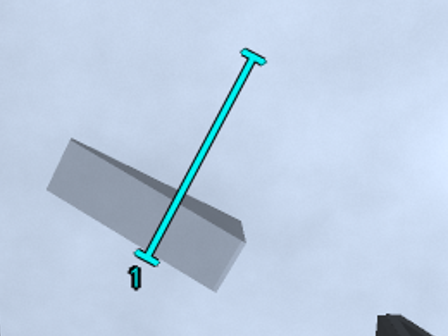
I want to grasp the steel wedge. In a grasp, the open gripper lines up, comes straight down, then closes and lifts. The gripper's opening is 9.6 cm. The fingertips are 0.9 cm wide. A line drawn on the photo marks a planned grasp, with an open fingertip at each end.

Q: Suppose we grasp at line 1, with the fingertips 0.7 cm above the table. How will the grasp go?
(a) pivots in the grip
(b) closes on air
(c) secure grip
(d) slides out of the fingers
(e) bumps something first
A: c
